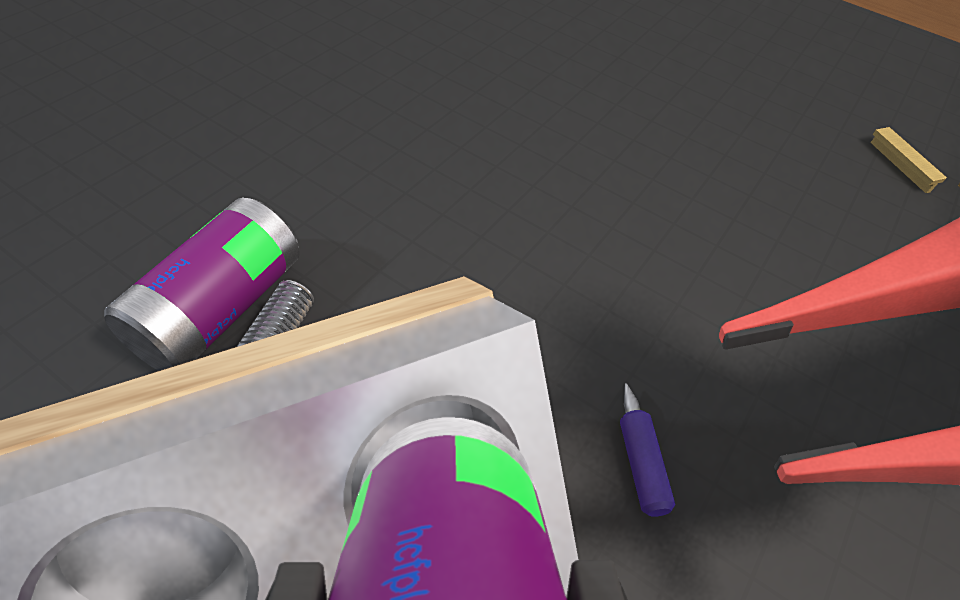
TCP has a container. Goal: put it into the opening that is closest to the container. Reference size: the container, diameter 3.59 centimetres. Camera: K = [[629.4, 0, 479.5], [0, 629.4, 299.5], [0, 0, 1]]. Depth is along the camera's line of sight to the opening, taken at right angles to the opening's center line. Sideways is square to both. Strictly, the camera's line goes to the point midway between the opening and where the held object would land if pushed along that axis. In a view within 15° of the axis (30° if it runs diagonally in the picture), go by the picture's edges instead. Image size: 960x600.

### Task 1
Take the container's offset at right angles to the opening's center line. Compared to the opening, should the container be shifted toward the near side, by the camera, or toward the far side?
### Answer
Toward the far side, 2.2 mm.
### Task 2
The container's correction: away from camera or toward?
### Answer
Away from the camera.
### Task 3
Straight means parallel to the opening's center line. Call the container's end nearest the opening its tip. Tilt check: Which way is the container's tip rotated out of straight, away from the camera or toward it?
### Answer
The tip is rotated 12° away from the camera.
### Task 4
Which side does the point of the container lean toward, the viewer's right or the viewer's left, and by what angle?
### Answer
The viewer's right, 16°
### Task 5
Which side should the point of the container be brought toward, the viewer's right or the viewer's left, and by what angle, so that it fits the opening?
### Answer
The viewer's left, 16°
